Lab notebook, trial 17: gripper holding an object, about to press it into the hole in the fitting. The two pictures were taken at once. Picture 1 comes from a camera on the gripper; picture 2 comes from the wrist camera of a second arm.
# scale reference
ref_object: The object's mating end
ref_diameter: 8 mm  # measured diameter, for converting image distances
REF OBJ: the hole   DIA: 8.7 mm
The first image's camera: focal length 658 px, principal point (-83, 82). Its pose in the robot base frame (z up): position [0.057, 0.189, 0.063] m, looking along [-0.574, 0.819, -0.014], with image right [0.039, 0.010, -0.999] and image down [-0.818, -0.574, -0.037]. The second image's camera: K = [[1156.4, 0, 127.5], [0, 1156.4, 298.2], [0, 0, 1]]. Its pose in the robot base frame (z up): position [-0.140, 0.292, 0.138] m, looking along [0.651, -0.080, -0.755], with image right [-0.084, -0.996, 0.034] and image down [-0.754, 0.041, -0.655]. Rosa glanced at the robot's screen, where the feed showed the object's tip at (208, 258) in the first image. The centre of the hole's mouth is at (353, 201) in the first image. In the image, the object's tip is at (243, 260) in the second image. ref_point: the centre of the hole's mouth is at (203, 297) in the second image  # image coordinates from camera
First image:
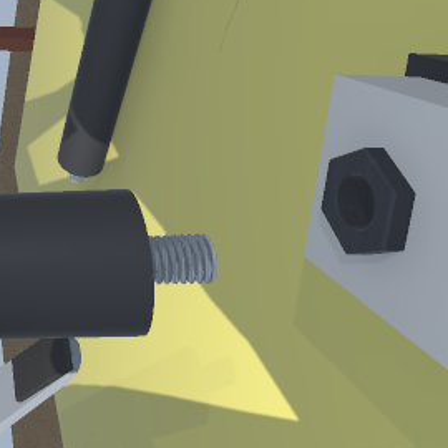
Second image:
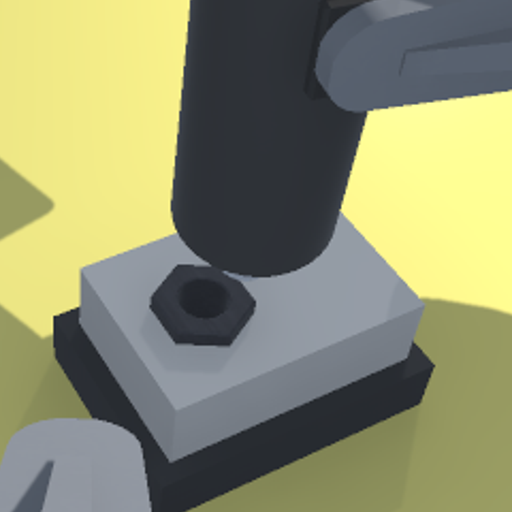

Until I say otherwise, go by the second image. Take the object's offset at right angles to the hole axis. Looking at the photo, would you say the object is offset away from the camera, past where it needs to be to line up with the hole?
No

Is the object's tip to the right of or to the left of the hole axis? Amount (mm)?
Right, 5.4 mm

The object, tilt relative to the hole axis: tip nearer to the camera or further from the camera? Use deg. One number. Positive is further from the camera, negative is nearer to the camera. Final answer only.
+7

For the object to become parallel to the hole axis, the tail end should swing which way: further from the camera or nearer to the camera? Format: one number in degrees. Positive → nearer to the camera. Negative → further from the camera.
-7

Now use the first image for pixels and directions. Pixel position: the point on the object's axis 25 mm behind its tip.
(53, 262)

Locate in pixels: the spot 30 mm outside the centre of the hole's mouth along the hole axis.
(163, 195)

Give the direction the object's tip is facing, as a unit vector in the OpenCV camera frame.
[1.00, -0.05, -0.06]

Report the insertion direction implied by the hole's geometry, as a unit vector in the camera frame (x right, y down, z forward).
[1.00, 0.04, 0.01]

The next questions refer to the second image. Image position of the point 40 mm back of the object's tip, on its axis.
(280, 63)

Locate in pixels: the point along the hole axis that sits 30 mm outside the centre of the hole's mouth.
(220, 165)

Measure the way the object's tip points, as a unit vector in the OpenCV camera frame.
[-0.03, 0.56, 0.82]

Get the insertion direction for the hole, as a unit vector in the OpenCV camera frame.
[-0.03, 0.66, 0.75]

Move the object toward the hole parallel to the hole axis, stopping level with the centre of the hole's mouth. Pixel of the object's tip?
(229, 347)

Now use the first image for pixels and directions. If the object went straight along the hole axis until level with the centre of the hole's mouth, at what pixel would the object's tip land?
(334, 262)

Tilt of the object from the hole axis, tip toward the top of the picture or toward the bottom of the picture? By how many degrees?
Up, 4°
